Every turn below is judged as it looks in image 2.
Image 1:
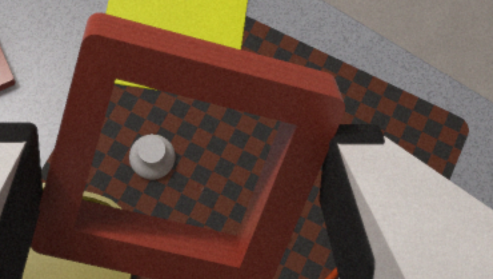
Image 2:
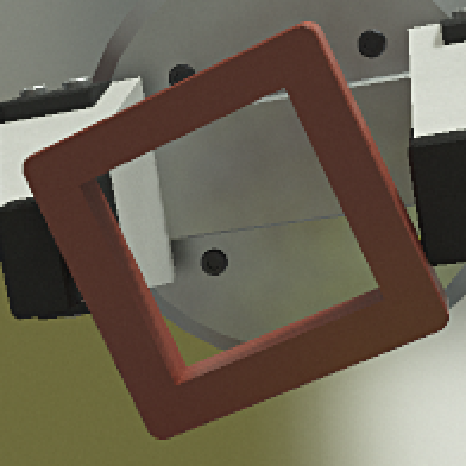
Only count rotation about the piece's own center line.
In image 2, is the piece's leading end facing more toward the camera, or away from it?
toward

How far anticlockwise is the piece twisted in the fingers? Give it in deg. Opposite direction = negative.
+15.8
